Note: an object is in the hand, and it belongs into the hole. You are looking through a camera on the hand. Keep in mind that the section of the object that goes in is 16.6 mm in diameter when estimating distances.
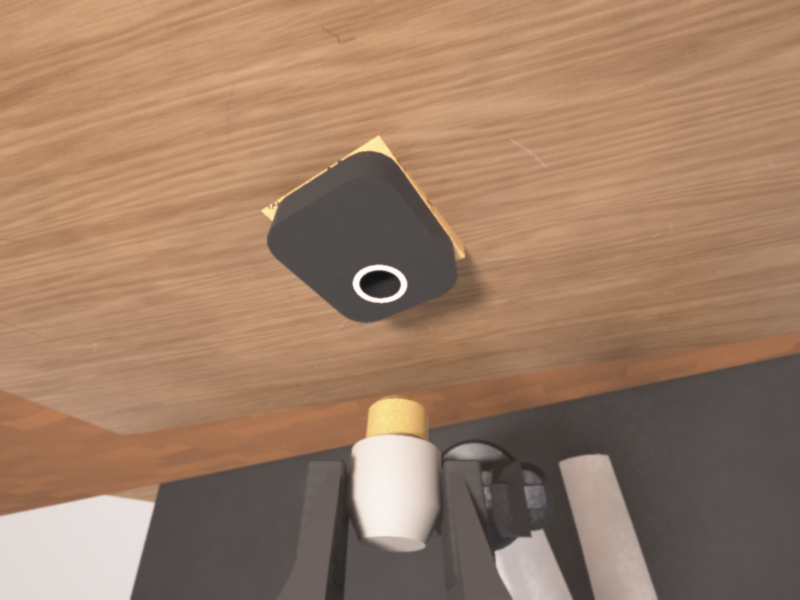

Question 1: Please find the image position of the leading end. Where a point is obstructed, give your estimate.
(398, 405)
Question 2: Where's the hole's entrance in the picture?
(380, 284)
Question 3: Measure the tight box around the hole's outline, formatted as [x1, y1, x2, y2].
[358, 269, 401, 298]
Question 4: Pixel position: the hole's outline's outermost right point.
(401, 285)
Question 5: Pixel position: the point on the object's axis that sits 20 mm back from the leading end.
(395, 477)
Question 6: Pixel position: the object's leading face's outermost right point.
(418, 406)
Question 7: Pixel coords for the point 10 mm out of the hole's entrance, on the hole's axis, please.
(379, 303)
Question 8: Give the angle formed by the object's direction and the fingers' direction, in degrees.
3
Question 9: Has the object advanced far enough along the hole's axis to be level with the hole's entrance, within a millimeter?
No
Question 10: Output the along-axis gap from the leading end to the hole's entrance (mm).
57
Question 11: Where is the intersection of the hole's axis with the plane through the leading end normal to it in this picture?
(373, 420)
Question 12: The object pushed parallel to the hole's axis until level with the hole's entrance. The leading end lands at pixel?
(399, 266)
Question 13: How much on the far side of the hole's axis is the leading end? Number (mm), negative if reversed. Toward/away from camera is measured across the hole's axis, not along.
-11
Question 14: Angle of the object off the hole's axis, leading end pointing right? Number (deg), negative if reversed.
2
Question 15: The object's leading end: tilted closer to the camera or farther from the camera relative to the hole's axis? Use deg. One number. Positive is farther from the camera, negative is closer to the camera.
0
